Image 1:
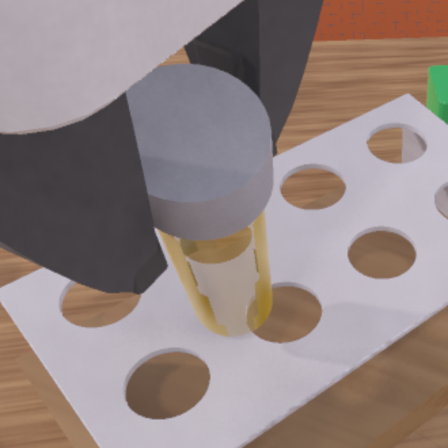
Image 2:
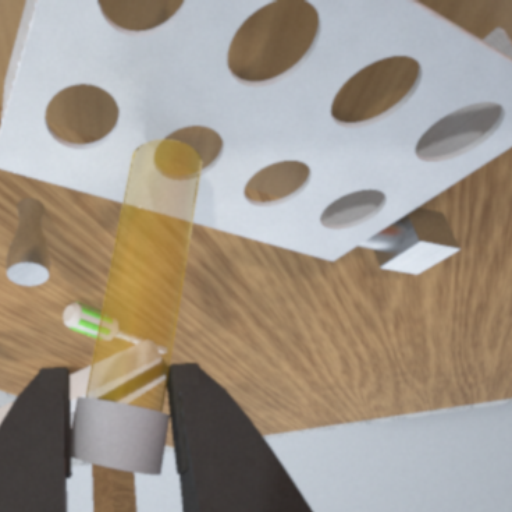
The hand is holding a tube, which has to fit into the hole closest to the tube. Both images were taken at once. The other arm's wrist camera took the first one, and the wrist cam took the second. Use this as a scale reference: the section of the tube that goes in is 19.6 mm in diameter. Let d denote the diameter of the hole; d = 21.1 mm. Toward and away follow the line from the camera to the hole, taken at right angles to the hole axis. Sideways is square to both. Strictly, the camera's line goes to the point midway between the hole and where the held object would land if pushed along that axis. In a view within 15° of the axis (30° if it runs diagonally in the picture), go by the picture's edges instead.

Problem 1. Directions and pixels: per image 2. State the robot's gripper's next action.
Swing the tube's rear end 16.2 deg to the right and 10.4 deg toward the viewer, pivoting on its tip. Move the tube 6.1 mm to the right and 10.4 mm away from the viewer. Then guide it straight in.
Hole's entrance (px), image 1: (284, 311)
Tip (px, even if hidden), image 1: (233, 301)
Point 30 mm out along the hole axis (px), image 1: (270, 241)
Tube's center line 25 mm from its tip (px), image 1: (225, 268)
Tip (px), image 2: (166, 159)
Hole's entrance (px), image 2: (188, 154)
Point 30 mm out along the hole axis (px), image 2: (201, 233)
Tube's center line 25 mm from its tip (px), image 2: (152, 241)
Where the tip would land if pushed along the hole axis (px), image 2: (163, 133)
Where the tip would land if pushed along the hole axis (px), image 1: (240, 323)
